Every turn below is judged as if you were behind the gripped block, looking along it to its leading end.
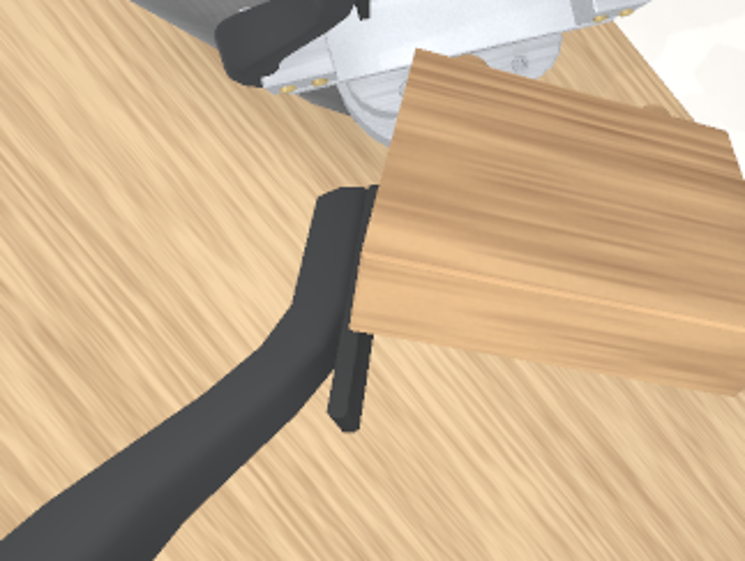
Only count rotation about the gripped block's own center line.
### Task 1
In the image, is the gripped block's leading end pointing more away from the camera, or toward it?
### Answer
Away

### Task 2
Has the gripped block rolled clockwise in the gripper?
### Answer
Yes

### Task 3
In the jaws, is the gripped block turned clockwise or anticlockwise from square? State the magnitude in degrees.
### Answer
Clockwise, 17°
